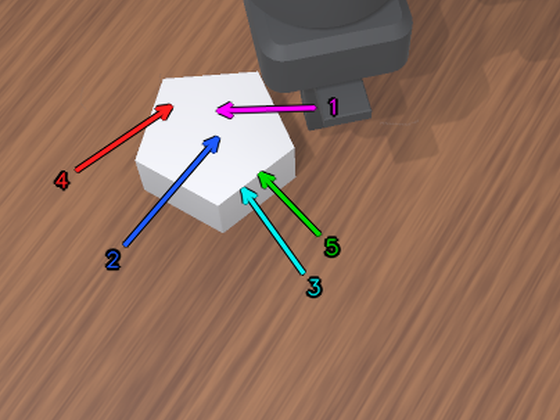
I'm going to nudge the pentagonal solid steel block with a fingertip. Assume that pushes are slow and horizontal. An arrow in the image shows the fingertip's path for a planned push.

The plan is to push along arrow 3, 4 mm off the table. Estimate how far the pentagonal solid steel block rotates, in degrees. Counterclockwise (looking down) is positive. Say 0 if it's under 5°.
0
